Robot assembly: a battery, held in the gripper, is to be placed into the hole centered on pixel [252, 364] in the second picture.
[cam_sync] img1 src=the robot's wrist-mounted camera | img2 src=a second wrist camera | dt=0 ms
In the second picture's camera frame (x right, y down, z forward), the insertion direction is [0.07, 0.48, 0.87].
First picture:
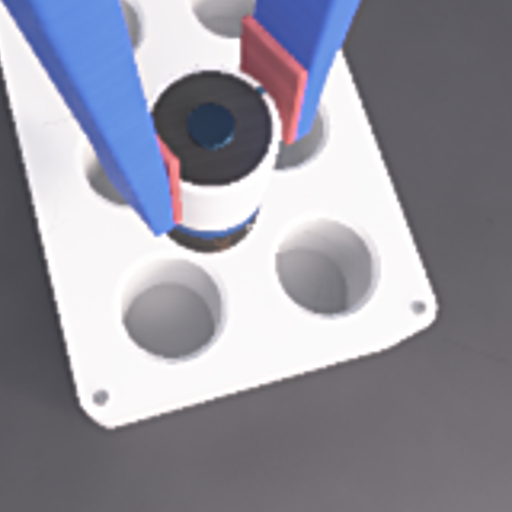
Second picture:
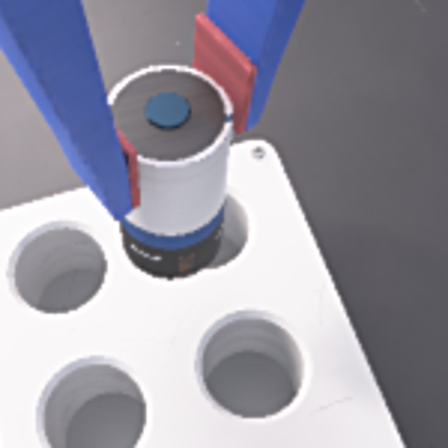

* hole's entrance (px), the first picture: (130, 157)
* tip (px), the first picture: (207, 203)
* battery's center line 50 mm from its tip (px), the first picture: (210, 127)
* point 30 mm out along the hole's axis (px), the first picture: (127, 112)
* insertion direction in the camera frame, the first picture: [-0.07, 0.31, 0.95]
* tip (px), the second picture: (171, 235)
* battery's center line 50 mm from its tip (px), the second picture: (167, 112)
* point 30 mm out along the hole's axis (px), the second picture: (256, 328)
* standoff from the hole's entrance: 32.1 mm
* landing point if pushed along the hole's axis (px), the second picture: (178, 283)
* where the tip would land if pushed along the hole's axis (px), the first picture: (199, 240)
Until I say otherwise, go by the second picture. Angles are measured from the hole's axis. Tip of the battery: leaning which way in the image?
Left
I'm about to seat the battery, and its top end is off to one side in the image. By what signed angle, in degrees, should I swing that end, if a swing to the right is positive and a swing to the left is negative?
-3°
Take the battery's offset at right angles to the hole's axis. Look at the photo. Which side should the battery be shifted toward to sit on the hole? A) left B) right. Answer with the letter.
B
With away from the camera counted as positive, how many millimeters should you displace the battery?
-25.2 mm
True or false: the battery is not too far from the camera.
False
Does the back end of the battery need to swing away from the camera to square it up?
No
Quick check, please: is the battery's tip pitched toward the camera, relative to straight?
Yes
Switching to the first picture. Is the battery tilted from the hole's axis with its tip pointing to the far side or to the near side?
far side
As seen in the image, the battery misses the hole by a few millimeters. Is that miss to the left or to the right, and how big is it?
To the right, 21.1 mm
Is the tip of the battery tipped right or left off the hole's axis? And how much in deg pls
right, 3 degrees
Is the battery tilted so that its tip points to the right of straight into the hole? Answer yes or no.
yes
